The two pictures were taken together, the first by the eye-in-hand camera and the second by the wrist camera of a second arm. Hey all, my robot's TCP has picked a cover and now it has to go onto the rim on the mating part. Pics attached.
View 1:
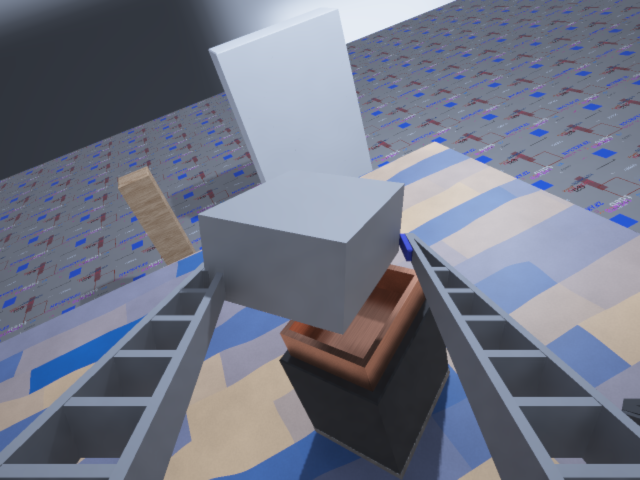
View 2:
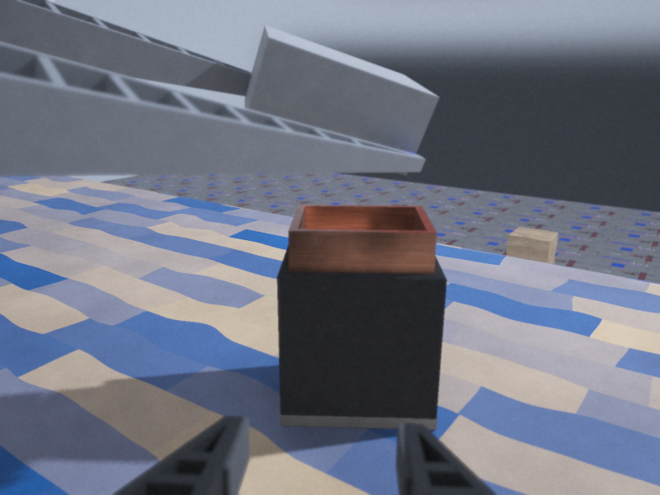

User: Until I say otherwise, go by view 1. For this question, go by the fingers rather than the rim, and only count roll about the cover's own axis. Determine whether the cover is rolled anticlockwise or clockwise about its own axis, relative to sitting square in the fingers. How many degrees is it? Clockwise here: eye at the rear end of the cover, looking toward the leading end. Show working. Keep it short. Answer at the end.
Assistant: Across its leading end, its midline runs from (257, 259) to (375, 286)
Square in the fingers, that would run from (247, 272) to (378, 272)
So it's rolled about 26° clockwise
Final answer: clockwise, 26°

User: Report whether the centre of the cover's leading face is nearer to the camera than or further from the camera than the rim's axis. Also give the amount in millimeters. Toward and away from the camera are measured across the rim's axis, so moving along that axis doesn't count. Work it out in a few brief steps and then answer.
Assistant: View 1: leading end at (312, 272), rim at (352, 301)
View 2: leading end at (320, 134), rim at (361, 217)
Let g be the gap along the axis, d the offset away from view 1's camera, and s the offset to the right in view 1
s ≈ -10.1 mm
In view 1 it looks 12.9 mm out along the axis: 0.71 g + 0.71 d + 0.03 s = 12.9
In view 2 it looks 28.1 mm out along the axis: 0.97 g + 0.18 d - 0.17 s = 28.1
Solving: g = 29.2 mm, d = -10.6 mm
Final answer: nearer, 10.6 mm

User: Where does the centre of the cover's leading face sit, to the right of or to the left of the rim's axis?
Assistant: left

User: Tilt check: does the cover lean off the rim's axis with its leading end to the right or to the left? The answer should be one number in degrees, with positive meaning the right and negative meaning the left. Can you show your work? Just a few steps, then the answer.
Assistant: Leading end at (312, 272)
20 mm back along its center line: (312, 215)
If it were straight, that would be at (295, 223)
The difference has a component of 19.3 px to the right
At about 3.27 px/mm, that's 19.3 / 3.27 = 5.9 mm
Its rear end leans asin(5.9 / 20) = 17° that way, so its leading end points to the left
Final answer: -17

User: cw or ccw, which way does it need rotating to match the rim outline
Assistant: cw

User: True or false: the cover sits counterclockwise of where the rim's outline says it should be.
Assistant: True.

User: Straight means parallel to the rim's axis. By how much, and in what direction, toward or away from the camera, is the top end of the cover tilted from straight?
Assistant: 10° away from the camera

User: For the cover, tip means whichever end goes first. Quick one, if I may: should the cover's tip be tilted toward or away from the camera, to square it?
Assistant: Away

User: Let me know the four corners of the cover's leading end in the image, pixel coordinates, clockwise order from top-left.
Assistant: (207, 296), (293, 232), (398, 252), (343, 335)

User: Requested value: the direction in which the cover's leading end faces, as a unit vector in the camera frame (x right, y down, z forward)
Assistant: [0.00, 0.92, 0.40]

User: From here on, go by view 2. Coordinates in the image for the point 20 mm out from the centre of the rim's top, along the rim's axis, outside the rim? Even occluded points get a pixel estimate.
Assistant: (362, 161)

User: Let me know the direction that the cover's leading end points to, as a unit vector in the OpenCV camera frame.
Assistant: [-0.33, 0.87, 0.38]

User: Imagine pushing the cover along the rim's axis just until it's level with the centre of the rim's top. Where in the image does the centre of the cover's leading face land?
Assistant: (320, 217)

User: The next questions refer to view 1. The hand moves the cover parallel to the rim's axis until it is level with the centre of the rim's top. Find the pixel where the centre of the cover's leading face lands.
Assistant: (334, 329)
